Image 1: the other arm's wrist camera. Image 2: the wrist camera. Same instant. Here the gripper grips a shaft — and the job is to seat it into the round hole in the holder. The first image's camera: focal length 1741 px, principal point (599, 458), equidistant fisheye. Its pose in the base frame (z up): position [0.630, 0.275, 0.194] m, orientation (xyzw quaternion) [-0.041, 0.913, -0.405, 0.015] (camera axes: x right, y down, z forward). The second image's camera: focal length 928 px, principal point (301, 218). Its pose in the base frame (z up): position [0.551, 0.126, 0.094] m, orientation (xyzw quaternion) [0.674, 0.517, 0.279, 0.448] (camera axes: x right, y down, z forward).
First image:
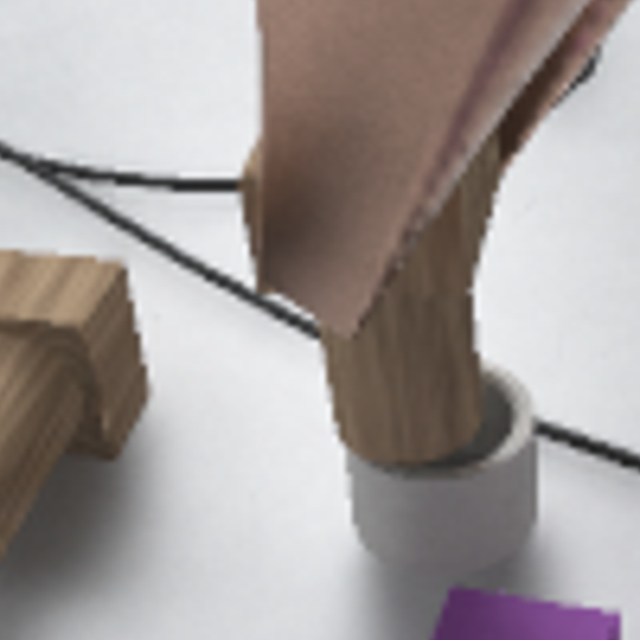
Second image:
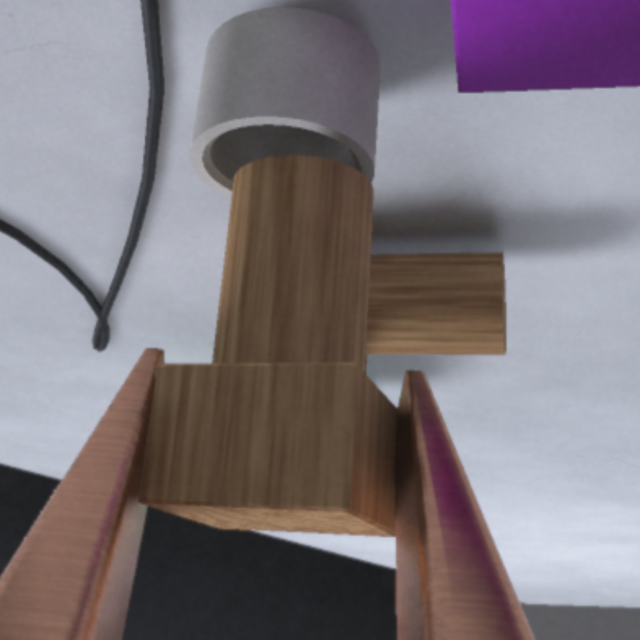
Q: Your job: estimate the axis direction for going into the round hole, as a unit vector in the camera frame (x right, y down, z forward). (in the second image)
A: [0.09, -0.89, 0.44]
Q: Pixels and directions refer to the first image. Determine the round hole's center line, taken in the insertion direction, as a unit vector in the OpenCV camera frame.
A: [-0.01, 0.74, 0.67]
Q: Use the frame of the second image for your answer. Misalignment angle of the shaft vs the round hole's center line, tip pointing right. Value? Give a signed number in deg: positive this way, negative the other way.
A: -0.7
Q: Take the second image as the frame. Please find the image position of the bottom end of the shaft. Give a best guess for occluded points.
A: (303, 188)
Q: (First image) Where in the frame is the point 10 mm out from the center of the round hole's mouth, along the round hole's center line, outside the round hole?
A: (434, 364)
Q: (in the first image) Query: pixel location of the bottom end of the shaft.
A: (409, 414)
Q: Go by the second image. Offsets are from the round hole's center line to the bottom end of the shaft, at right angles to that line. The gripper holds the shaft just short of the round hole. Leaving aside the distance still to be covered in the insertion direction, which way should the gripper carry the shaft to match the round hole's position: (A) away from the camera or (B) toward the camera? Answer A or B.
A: B
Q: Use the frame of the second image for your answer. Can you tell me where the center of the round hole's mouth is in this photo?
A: (281, 167)
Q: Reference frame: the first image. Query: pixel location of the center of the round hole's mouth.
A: (437, 414)
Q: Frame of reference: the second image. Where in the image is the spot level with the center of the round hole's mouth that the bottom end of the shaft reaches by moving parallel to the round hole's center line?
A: (304, 177)
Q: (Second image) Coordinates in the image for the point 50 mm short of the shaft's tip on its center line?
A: (276, 508)
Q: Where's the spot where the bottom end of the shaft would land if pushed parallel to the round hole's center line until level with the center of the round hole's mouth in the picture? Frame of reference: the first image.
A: (410, 424)
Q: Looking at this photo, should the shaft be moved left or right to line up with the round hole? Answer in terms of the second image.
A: It should be moved left.
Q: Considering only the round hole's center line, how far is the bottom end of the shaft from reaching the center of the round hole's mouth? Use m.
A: 0.002 m
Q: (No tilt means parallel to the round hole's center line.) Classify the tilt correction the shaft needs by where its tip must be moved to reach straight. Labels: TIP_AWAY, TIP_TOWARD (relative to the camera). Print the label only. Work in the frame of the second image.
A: TIP_AWAY
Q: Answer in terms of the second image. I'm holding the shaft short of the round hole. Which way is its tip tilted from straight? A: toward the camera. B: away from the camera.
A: A
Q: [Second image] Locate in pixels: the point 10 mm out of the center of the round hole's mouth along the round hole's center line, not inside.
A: (275, 223)
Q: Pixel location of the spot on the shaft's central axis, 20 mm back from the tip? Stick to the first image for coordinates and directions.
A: (394, 309)
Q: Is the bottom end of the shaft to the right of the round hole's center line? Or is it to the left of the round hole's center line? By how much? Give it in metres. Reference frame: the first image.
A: left, 0.004 m
